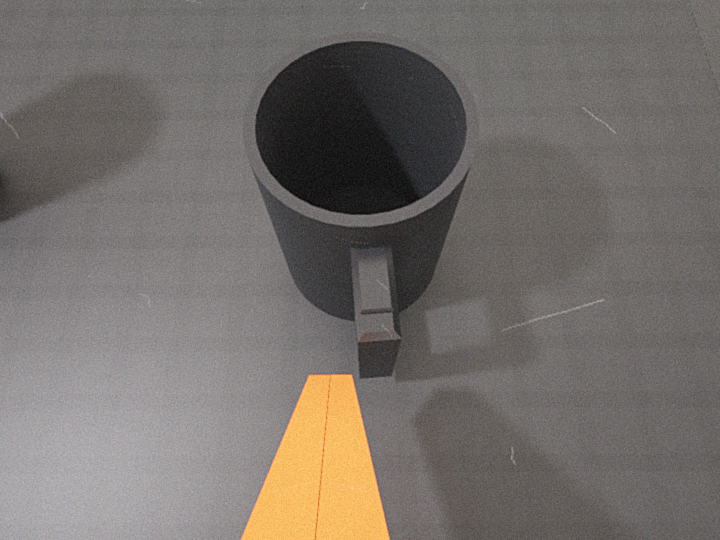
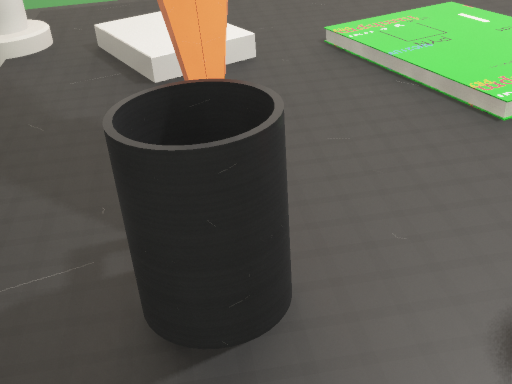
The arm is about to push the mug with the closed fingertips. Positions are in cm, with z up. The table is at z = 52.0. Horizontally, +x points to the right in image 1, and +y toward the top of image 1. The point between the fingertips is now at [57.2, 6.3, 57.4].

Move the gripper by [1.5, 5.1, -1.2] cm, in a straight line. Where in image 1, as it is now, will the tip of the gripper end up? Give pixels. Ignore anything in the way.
[379, 254]

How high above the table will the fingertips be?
4.2 cm

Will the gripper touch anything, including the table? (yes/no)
yes

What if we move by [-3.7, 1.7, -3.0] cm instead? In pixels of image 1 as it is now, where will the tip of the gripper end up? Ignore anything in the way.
[239, 358]
